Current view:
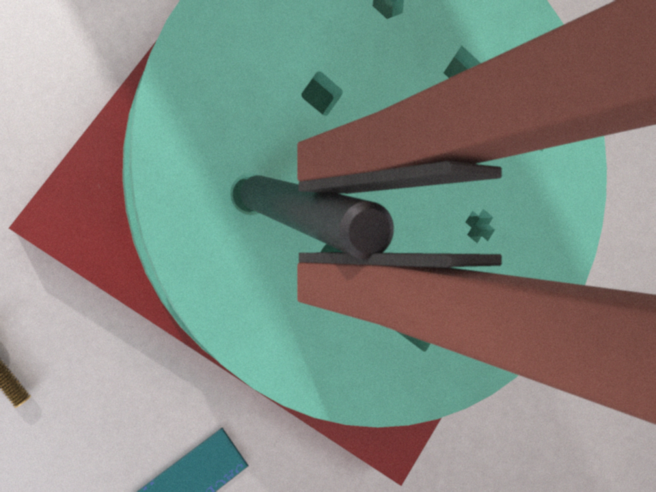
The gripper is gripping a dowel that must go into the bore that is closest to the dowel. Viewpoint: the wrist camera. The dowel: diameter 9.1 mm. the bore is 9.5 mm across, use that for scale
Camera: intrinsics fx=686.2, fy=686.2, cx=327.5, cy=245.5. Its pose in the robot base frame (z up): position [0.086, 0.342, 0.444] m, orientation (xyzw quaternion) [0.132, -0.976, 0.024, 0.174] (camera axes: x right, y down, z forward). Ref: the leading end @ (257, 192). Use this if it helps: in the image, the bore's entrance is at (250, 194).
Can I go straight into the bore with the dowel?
Not yet. Tilt the dowel's rear end 9° up in the image, pivoting on its leading end. Then push it straight in.
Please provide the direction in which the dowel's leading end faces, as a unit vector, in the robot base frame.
[0.02, -0.15, -0.99]
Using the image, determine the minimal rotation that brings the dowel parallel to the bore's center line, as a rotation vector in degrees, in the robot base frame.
[9, 1, 0]
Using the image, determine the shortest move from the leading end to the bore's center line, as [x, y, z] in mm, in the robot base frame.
[0.2, 0.0, 0.0]
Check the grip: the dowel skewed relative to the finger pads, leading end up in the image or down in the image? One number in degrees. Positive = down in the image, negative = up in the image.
-9
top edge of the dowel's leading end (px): (257, 179)
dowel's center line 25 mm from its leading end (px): (281, 201)
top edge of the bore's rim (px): (250, 176)
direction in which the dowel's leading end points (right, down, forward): [-0.32, -0.15, 0.94]
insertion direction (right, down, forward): [-0.35, 0.00, 0.94]
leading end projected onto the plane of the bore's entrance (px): (251, 194)
